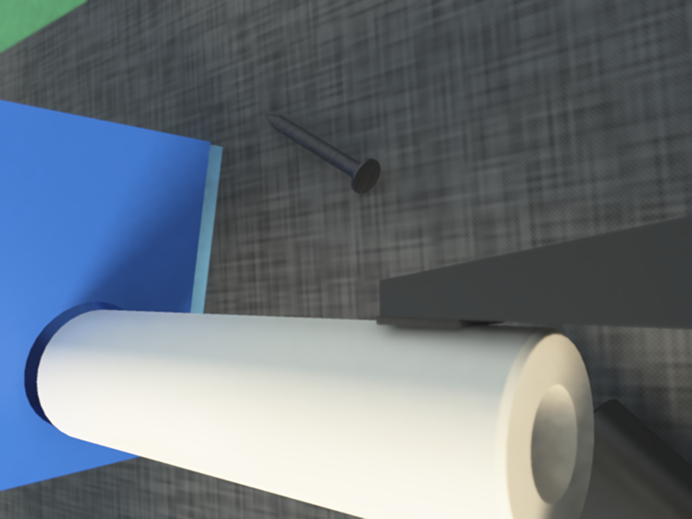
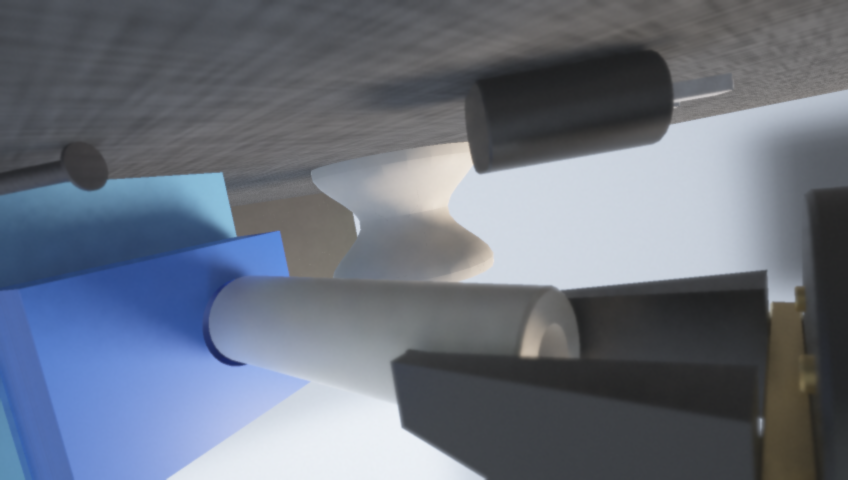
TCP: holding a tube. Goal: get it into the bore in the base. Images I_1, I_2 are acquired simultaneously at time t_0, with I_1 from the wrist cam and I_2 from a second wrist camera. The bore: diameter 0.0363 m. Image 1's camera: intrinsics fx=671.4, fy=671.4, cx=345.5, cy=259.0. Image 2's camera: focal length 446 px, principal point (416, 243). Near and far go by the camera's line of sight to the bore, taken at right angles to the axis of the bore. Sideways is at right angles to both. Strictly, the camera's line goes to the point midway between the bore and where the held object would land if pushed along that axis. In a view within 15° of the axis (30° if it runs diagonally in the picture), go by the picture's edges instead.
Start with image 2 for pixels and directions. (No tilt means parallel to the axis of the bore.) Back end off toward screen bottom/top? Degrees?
Toward screen bottom, 5°
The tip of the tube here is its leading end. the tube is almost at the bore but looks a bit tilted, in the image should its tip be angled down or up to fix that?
its tip should be angled down.
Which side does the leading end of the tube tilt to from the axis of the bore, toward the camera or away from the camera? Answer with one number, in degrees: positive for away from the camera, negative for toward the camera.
9
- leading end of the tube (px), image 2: (251, 317)
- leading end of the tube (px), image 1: (100, 374)
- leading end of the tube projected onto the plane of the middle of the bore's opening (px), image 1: (91, 369)
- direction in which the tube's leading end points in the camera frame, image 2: [-0.77, 0.03, 0.64]
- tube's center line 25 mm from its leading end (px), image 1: (153, 382)
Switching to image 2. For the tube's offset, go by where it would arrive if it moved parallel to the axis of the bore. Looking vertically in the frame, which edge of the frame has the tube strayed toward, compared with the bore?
The top edge
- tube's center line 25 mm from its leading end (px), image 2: (286, 323)
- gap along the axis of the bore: 4.6 mm
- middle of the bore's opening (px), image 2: (241, 321)
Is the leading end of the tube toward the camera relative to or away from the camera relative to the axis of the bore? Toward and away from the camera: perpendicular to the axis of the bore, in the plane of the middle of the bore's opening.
away
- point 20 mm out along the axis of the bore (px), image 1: (129, 384)
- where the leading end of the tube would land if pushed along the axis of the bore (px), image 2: (244, 318)
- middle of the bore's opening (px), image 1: (88, 365)
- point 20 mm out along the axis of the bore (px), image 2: (275, 321)
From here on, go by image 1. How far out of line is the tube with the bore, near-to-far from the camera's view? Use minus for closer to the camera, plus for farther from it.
+1.7 mm
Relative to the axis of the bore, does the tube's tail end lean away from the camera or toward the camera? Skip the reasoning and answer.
toward
